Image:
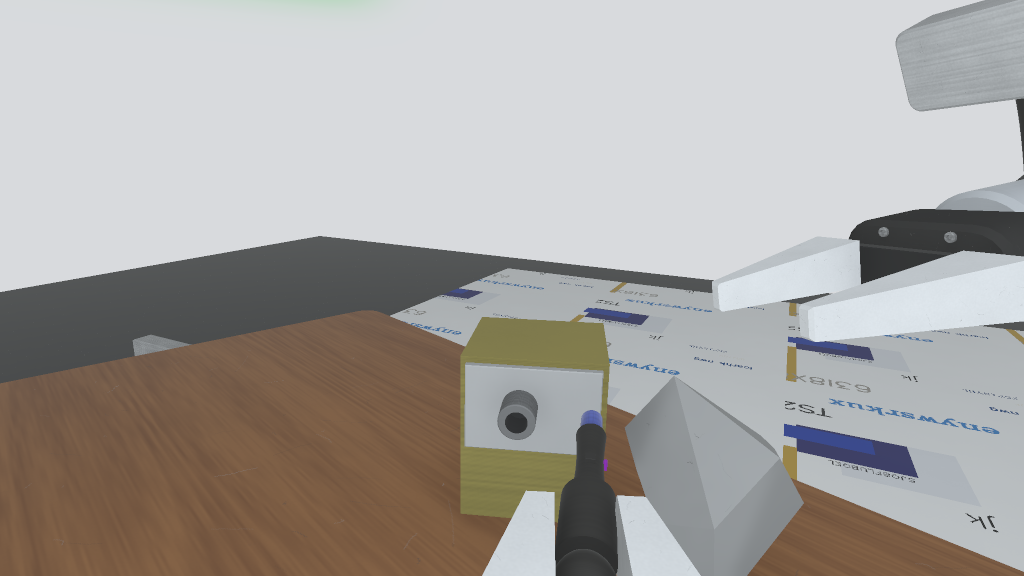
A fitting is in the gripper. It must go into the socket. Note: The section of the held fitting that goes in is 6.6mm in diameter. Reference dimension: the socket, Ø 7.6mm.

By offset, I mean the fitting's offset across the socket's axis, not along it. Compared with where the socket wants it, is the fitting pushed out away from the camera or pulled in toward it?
Pulled in
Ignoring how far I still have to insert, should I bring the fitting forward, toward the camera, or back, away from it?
I should bring it back.
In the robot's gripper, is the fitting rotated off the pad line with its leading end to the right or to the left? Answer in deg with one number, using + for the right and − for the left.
5.2
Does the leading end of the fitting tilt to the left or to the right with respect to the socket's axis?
Right
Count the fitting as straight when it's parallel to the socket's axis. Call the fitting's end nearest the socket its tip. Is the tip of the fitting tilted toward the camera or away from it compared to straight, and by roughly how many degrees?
Toward the camera, 2.8°
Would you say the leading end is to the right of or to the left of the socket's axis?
Right
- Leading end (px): (591, 418)
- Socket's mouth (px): (516, 422)
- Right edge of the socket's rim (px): (527, 424)
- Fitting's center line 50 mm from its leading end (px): (587, 527)
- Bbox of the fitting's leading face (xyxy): [582, 410, 601, 426]
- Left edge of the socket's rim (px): (504, 421)
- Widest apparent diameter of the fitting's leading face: 18 px
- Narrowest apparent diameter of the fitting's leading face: 16 px
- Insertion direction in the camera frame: [0.11, -0.23, 0.97]
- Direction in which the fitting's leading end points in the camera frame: [0.16, -0.27, 0.95]
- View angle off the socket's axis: 27.7°
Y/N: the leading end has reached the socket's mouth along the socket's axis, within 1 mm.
No
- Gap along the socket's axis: 6 mm
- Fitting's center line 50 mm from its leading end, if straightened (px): (597, 519)
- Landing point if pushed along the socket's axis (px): (591, 409)
